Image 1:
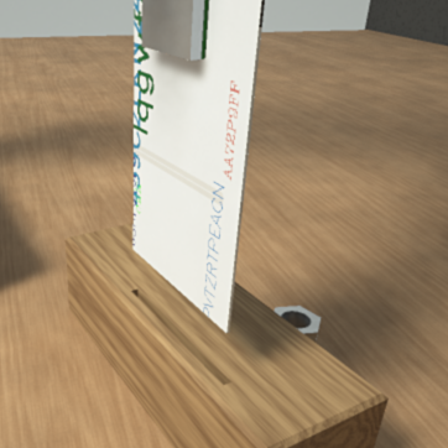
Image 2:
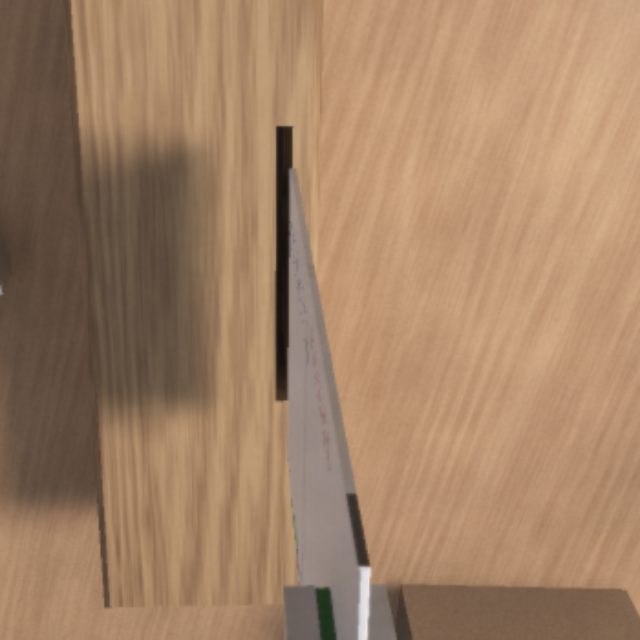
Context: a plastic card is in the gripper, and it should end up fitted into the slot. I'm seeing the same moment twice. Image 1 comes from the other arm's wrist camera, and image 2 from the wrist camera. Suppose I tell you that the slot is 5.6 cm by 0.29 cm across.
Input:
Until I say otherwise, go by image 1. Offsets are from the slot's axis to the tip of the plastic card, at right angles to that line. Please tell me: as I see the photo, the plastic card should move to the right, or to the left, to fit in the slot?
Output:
To the right
